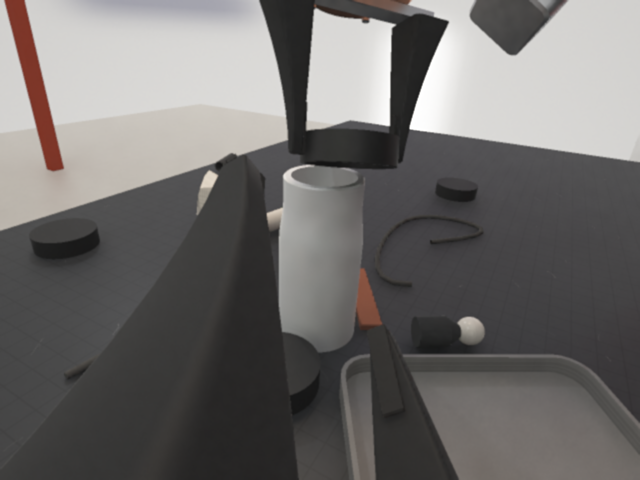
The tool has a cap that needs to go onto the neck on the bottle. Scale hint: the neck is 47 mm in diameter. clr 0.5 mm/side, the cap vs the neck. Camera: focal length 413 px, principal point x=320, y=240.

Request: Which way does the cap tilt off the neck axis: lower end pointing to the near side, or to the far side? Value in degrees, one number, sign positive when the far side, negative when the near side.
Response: -19
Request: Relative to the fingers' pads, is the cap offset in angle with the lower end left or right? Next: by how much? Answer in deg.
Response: 0 deg
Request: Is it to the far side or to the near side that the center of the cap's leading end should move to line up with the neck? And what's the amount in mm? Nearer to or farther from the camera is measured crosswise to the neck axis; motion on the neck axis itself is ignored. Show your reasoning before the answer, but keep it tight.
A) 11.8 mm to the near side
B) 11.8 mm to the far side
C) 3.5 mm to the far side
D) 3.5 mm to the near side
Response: Lower end at x=348, y=165, neck at x=324, y=175
Gap along the axis ≈ 10.1 mm
Pushed straight on, it lands at x=346, y=183
Its miss has a component of 6.5 px to the near side
Scale that way ≈ 0.55 px/mm
Offset = 6.5 / 0.55 = 11.8 mm
Final answer: B
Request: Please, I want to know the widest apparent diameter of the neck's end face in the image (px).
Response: 79 px
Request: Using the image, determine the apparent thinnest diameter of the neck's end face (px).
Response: 24 px
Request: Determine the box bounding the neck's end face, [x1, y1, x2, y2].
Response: [285, 164, 363, 188]
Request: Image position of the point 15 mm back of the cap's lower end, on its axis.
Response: x=350, y=137
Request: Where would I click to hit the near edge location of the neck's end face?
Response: x=322, y=188
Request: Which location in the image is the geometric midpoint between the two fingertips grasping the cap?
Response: x=348, y=159
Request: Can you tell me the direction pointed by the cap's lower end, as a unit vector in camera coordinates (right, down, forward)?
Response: [-0.06, 0.99, 0.12]
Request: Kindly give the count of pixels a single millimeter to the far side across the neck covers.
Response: 0.5
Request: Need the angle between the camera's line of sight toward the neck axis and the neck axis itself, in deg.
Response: 73 deg
